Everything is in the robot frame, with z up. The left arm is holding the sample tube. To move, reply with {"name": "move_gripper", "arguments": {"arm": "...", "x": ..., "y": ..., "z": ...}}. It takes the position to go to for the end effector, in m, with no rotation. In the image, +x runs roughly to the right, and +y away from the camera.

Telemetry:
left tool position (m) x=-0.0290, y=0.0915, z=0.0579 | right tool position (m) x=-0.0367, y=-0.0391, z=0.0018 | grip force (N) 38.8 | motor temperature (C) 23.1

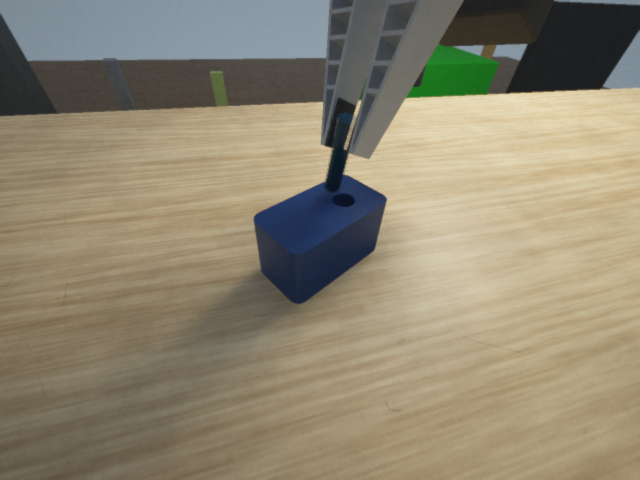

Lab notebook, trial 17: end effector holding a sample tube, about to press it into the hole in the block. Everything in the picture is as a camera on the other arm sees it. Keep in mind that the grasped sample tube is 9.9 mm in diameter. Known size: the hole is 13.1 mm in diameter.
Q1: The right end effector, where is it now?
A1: x=-0.0367, y=-0.0391, z=0.0018
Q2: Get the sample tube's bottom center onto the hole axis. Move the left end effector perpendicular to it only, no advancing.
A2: {"name": "move_gripper", "arguments": {"arm": "left", "x": -0.0221, "y": 0.0861, "z": 0.0579}}
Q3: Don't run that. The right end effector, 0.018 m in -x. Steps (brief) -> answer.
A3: Now at x=-0.0367, y=-0.0391, z=0.0018
Move by x=-0.0180, y=0.0000, z=0.0000
x: -0.0367 - 0.0180 = -0.0547
y: -0.0391 + 0.0000 = -0.0391
z: 0.0018 + 0.0000 = 0.0018
So: {"name": "move_gripper", "arguments": {"arm": "right", "x": -0.0547, "y": -0.0391, "z": 0.0018}}
